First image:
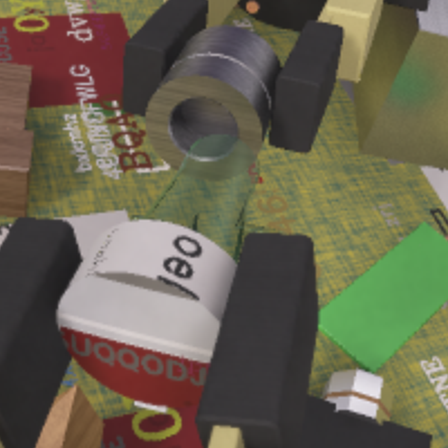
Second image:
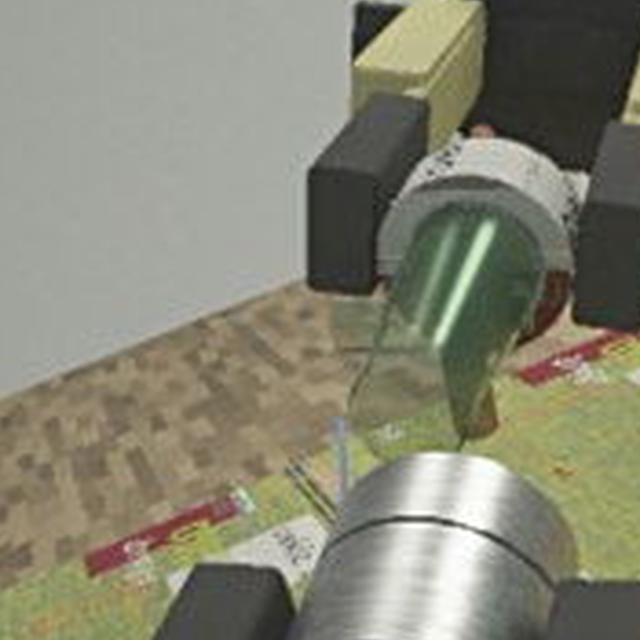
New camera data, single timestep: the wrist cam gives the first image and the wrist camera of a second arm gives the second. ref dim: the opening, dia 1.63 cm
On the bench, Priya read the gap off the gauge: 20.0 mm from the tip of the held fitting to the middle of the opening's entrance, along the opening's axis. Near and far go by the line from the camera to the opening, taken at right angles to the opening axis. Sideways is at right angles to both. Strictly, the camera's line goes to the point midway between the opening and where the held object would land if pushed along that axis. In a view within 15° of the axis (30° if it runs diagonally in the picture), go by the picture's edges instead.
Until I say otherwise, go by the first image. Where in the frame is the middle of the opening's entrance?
(202, 130)
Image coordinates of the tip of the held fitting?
(223, 164)
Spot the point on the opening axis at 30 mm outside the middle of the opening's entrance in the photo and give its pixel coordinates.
(167, 202)
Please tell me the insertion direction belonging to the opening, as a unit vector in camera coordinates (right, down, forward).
[0.05, -0.46, 0.89]
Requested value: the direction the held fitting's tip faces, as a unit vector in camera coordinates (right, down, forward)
[0.08, -0.46, 0.89]
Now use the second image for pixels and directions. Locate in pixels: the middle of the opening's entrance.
(455, 555)
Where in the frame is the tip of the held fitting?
(406, 419)
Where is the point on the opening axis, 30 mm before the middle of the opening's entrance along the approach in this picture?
(497, 408)
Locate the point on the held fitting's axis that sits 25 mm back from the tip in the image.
(450, 319)
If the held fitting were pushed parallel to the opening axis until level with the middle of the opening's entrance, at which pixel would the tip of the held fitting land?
(369, 519)
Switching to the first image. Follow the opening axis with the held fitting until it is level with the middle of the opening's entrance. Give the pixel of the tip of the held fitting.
(243, 118)
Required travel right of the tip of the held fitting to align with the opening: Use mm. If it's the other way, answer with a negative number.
-7.4
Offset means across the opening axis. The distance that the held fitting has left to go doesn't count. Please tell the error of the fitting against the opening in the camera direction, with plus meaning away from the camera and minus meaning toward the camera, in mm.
-7.6 mm
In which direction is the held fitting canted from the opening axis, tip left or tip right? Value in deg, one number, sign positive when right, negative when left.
1.2
